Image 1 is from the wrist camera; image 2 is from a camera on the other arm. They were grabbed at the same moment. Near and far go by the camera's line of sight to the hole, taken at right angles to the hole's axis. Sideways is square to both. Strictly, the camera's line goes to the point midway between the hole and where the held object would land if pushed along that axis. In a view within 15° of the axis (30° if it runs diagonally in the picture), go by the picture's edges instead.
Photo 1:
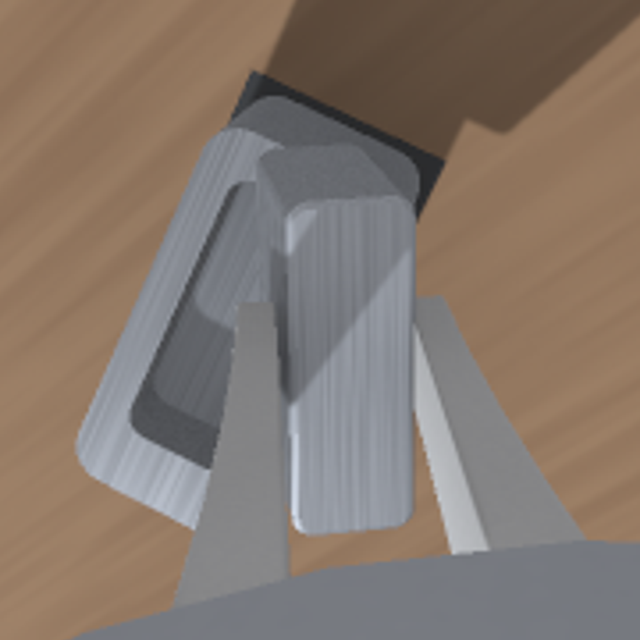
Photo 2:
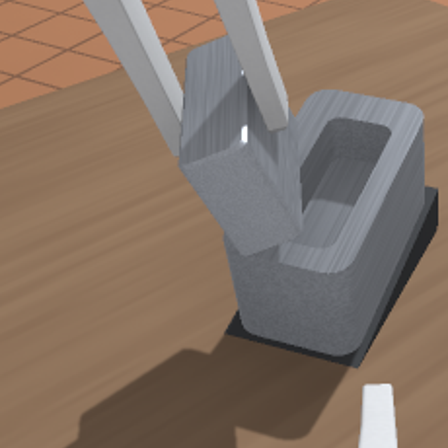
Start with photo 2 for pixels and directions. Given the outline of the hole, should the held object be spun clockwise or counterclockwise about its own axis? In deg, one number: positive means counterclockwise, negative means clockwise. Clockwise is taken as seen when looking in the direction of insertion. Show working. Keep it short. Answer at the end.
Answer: Across its leading end, its midline runs from (243, 195) to (298, 174)
Matched to the hole, that would run from (246, 185) to (295, 184)
So it's rolled about 25° counterclockwise
So: -25
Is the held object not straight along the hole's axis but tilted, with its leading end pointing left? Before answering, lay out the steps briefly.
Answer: Leading end at (270, 184)
20 mm back along its center line: (224, 111)
If it were straight, that would be at (257, 106)
The difference has a component of 34.3 px left
At about 5.38 px/mm, that's 34.3 / 5.38 = 6.4 mm
Its rear end leans asin(6.4 / 20) = 19° that way, so its leading end points right
So: No
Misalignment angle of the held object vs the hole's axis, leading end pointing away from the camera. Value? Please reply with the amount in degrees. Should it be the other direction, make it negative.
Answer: -3
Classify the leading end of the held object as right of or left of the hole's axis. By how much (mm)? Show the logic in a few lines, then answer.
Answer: Leading end at (270, 184), hole at (331, 178)
Gap along the axis ≈ 6.9 mm
Pushed straight in, it lands at (274, 209)
Its miss has a component of 60.1 px left
Scale that way ≈ 4.81 px/mm
Offset = 60.1 / 4.81 = 12.5 mm
So: Left, 12.5 mm
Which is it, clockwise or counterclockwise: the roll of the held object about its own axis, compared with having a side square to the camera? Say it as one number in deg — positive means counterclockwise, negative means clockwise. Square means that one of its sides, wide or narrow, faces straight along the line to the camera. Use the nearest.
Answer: -19
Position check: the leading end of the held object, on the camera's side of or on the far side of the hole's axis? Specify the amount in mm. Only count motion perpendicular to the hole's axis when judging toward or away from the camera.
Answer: Camera's side, 7.1 mm
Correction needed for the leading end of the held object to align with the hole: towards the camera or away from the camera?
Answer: Away
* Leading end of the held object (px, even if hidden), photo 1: (312, 293)
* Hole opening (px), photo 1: (229, 329)
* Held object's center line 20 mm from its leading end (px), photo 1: (345, 356)
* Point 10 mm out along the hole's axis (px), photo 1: (212, 356)
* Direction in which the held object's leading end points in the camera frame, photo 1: [-0.13, -0.23, 0.97]
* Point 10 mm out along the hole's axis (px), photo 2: (327, 142)
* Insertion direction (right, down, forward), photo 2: [0.06, 0.68, 0.73]
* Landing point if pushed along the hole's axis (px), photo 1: (321, 276)
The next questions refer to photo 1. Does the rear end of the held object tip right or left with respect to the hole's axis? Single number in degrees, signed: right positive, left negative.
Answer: +17
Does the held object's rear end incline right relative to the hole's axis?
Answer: Yes
